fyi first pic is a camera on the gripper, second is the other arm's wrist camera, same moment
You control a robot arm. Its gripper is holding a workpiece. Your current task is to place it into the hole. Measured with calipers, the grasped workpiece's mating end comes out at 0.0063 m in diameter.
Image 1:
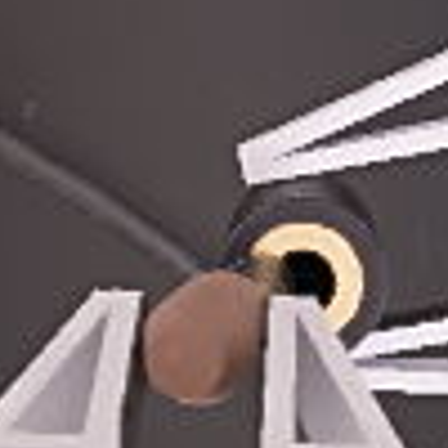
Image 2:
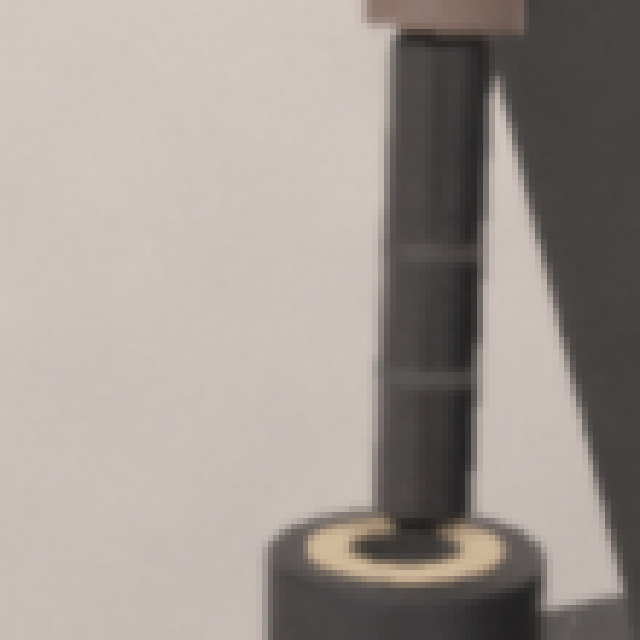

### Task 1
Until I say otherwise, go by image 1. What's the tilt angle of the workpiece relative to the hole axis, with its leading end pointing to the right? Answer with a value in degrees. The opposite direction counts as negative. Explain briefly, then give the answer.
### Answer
Leading end at [263, 282]
50 mm back along its center line: [185, 360]
If it were straight, that would be at [253, 361]
The difference has a component of 68.4 px to the left
At about 12.6 px/mm, that's 68.4 / 12.6 = 5.4 mm
Its back end leans asin(5.4 / 50) = 6° that way, so its leading end points to the right
Answer: 6
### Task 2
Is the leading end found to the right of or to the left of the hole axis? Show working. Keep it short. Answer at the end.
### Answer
Leading end at [263, 282], hole at [302, 283]
Gap along the axis ≈ 0.4 mm
Pushed straight in, it lands at [263, 281]
Its miss has a component of 38.9 px to the left
Scale that way ≈ 10.0 px/mm
Offset = 38.9 / 10.0 = 3.9 mm
Answer: Left
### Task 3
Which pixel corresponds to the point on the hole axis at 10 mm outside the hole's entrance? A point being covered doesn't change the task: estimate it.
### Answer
[302, 296]
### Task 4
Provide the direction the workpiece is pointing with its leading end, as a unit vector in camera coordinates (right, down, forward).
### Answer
[0.13, -0.13, 0.98]
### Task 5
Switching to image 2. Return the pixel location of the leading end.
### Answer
[421, 523]
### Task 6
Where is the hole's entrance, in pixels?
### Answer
[405, 548]
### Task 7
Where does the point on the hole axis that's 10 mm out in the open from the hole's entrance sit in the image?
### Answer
[407, 389]
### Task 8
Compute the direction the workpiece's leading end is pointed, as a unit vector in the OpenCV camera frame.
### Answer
[-0.05, 0.96, 0.29]
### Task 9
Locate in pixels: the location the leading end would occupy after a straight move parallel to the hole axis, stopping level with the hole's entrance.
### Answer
[421, 529]
